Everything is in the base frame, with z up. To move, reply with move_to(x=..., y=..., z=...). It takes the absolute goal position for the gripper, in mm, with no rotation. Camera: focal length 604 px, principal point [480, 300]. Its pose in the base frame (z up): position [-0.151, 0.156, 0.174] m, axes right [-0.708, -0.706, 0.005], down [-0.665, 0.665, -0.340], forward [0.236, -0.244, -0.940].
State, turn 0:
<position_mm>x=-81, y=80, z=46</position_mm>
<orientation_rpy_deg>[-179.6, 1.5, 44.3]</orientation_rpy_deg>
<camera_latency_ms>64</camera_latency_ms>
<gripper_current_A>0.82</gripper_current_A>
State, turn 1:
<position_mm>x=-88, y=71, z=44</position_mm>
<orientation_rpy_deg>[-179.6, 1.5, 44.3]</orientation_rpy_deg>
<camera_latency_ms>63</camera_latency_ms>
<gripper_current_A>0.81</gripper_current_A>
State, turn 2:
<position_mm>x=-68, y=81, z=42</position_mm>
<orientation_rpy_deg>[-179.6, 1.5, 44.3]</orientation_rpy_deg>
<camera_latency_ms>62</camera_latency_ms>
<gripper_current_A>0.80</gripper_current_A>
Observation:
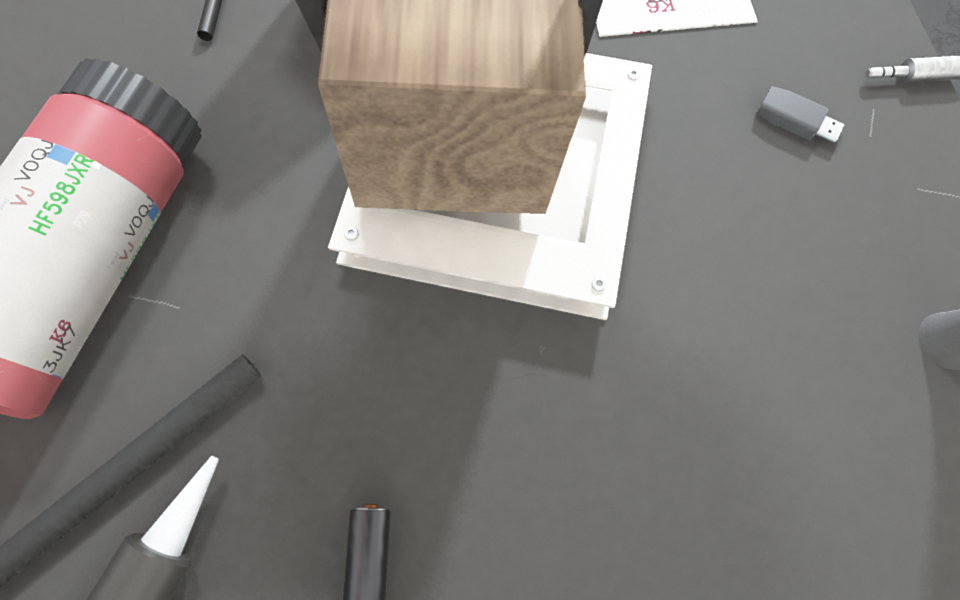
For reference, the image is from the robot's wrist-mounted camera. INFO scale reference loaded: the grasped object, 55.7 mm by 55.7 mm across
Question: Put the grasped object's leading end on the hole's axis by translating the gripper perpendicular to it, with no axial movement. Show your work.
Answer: Now at x=-68, y=81, z=42
Move by x=-14, y=-11, z=0
x: -68 - 14 = -82
y: 81 - 11 = 70
z: 42 + 0 = 42
=> move_to(x=-82, y=70, z=42)
